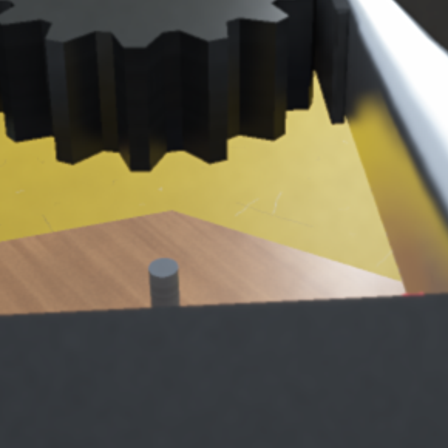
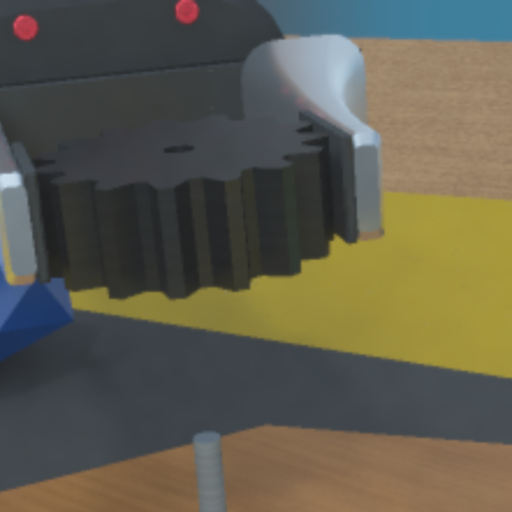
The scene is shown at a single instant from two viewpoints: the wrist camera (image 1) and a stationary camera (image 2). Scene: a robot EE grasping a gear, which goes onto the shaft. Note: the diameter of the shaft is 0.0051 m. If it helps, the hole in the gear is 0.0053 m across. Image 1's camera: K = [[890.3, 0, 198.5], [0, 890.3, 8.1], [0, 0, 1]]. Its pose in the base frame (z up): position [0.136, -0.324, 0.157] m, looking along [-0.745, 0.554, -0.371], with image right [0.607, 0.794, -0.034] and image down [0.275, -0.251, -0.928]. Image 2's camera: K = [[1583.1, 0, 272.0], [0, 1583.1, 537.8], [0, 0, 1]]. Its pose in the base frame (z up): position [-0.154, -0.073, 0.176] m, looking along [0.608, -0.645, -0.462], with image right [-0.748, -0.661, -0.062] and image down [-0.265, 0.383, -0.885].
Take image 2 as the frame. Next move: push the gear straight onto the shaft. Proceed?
Yes. It's lined up and straight, so push it straight on.
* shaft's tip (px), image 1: [163, 267]
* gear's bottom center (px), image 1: [152, 82]
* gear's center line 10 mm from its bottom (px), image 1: [150, 23]
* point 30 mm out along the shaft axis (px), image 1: [153, 109]
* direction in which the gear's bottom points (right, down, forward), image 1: [0.02, 0.92, 0.38]
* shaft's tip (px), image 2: [206, 437]
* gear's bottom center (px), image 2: [190, 252]
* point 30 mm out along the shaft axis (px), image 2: [192, 278]
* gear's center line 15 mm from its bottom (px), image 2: [180, 165]
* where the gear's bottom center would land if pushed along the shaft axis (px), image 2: [206, 437]
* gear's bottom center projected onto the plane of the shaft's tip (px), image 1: [163, 267]

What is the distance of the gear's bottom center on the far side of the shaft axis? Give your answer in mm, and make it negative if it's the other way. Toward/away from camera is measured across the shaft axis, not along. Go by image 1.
0
